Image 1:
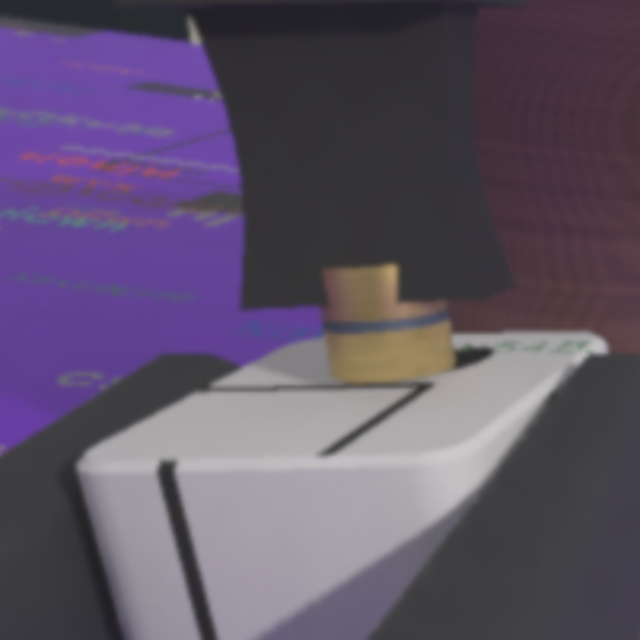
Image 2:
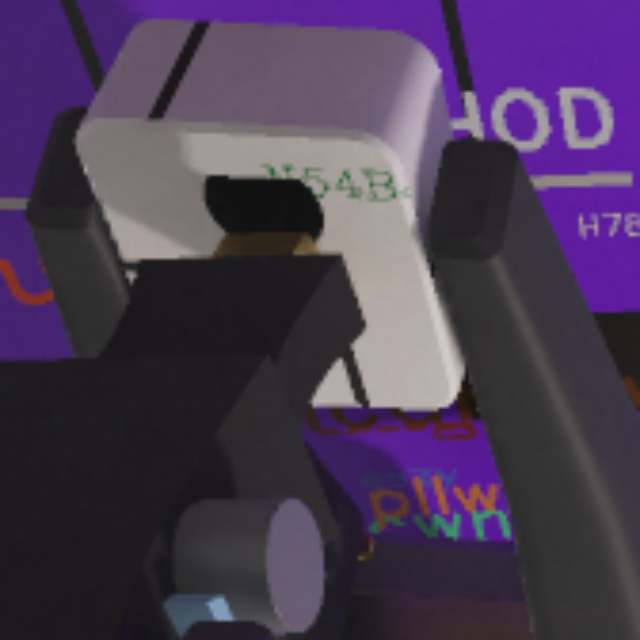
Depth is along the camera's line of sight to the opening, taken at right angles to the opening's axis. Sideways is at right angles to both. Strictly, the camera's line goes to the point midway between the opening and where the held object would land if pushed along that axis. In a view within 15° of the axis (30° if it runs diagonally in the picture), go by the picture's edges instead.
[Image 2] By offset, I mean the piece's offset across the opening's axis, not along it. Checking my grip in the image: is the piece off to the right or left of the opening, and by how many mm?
Right, 2.4 mm
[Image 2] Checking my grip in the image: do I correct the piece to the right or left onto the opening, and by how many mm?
Left, 2.4 mm
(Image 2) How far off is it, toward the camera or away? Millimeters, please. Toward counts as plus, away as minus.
-4.6 mm
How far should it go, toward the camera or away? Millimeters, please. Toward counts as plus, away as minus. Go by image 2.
+4.6 mm
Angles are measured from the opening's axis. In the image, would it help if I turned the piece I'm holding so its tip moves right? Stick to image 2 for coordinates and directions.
No
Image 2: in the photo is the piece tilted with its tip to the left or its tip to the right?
right
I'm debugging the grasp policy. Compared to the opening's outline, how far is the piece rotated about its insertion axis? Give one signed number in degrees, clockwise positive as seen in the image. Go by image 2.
-5°
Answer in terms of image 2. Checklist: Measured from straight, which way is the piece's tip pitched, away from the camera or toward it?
The tip is pitched 5° away from the camera.
